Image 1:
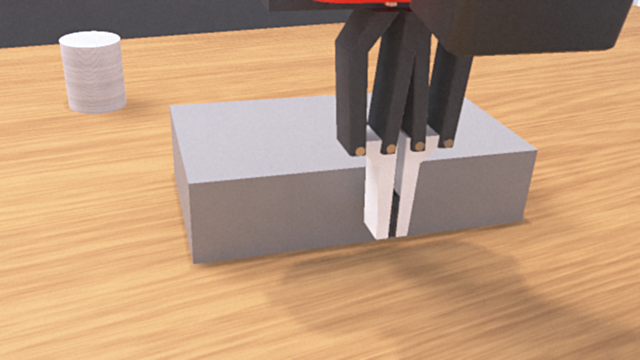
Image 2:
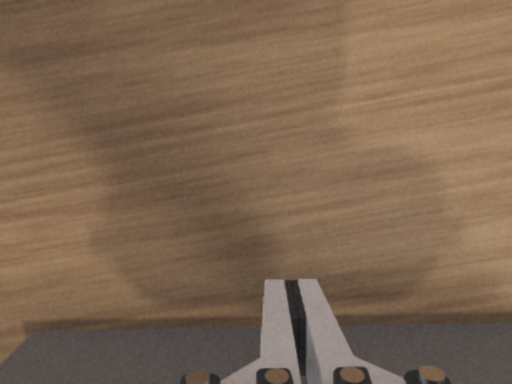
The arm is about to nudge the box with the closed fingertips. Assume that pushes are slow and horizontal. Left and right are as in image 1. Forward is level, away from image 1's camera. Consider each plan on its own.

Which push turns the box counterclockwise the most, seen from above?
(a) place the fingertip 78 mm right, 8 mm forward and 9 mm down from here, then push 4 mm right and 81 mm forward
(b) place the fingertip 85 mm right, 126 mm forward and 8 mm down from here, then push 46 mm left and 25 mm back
(a)

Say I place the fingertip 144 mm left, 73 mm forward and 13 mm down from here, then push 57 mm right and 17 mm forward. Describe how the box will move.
It slides, and turns clockwise by about 10° (seen from above).

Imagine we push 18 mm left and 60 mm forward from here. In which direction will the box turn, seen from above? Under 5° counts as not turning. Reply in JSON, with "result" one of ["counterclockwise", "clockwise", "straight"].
{"result": "straight"}

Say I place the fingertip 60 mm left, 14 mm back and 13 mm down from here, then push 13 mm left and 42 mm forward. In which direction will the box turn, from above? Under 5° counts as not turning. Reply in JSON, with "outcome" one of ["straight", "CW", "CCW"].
{"outcome": "CW"}

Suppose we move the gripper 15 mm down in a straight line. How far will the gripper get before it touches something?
All the way

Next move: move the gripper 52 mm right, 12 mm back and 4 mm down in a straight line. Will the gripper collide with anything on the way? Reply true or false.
false
